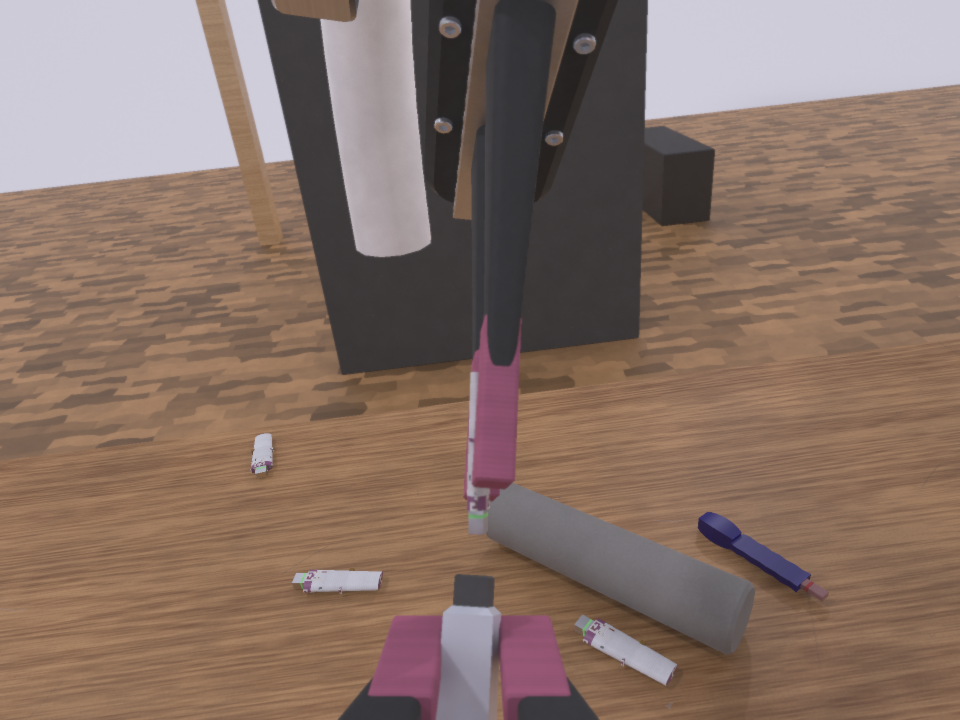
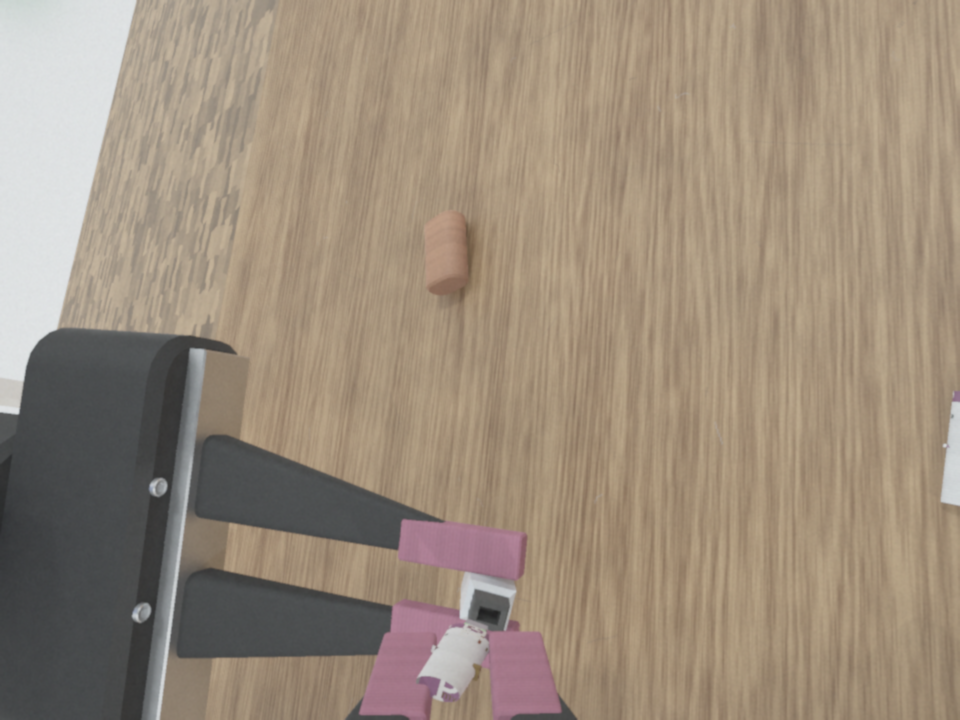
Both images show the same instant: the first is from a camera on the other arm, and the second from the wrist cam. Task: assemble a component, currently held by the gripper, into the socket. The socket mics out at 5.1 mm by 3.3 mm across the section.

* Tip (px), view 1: (478, 532)
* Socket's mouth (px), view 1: (475, 575)
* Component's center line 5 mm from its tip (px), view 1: (478, 507)
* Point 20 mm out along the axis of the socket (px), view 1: (480, 476)
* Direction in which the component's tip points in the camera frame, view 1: [-0.01, 0.99, -0.11]
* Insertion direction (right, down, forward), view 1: [-0.06, 0.95, -0.32]
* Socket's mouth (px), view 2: (488, 615)
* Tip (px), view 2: (476, 628)
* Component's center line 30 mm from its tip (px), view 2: (441, 683)
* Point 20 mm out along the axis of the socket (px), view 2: (491, 652)
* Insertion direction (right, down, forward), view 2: [-0.01, 0.02, 1.00]
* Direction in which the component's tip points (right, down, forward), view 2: [0.20, 0.09, 0.98]
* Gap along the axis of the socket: 8.2 mm
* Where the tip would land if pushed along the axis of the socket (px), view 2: (475, 615)
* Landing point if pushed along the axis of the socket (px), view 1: (475, 575)
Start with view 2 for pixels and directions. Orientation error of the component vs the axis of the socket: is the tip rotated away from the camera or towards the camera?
Away
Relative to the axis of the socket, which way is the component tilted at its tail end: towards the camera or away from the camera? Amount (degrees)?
Towards, 4.5°
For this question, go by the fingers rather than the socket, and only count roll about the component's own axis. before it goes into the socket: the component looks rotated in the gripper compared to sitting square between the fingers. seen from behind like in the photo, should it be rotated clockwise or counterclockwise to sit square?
counterclockwise
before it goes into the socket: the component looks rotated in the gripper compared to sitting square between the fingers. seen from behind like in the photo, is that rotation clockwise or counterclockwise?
clockwise
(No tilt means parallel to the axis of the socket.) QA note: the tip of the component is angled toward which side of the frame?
Right
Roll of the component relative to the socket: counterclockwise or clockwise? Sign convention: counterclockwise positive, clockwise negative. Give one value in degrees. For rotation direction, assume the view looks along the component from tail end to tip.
-1.1
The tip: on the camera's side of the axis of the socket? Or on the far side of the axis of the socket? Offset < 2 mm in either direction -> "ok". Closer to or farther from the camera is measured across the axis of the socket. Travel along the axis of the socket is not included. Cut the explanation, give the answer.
ok
